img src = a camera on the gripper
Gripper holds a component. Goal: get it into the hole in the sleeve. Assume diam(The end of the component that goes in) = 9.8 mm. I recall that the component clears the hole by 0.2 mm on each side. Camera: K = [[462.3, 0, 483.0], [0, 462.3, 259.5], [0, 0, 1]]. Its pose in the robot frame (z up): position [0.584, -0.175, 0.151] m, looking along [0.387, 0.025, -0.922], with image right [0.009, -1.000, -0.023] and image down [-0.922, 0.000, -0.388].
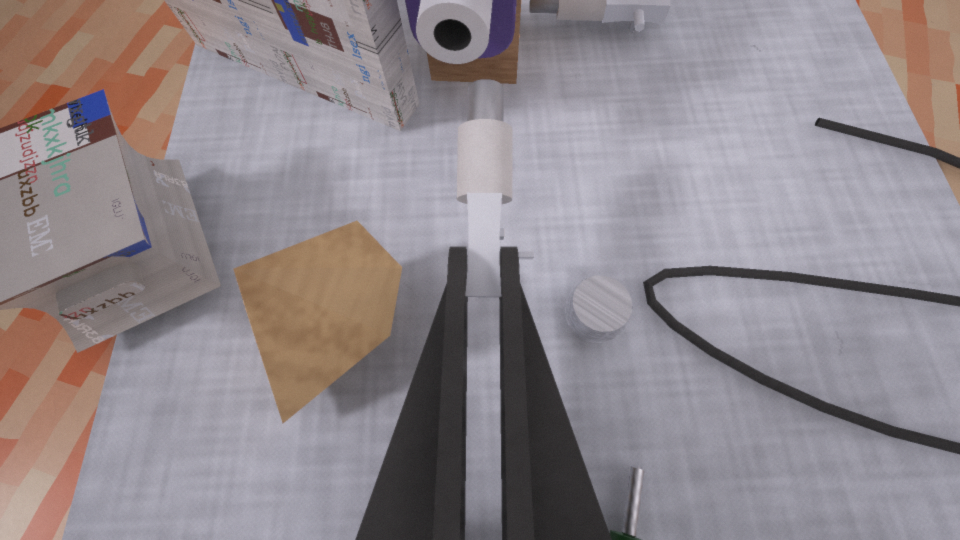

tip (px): (485, 87)
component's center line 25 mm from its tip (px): (484, 178)
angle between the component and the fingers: 16.7°
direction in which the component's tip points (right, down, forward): [0.01, -1.00, 0.10]
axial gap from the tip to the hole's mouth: 10.3 mm
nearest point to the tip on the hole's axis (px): (448, 64)
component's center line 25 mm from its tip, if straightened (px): (478, 165)
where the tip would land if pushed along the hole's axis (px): (488, 59)
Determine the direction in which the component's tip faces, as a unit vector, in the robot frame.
[0.96, -0.01, 0.29]
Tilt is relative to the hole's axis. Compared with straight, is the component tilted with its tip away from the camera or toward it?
It's tilted with its tip toward the camera.
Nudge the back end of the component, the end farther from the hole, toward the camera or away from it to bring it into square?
Toward the camera
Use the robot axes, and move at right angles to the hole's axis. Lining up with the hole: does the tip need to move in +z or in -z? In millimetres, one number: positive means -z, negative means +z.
-7.4
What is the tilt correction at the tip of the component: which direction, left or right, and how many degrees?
Right, 5.4°
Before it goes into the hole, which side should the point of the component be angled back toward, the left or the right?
It should be angled back toward the right.
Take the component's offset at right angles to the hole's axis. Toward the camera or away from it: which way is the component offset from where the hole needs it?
Away
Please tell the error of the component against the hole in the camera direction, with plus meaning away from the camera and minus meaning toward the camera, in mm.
+6.0 mm
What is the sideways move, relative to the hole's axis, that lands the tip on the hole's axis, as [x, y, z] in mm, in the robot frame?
[0.6, 9.4, 7.4]
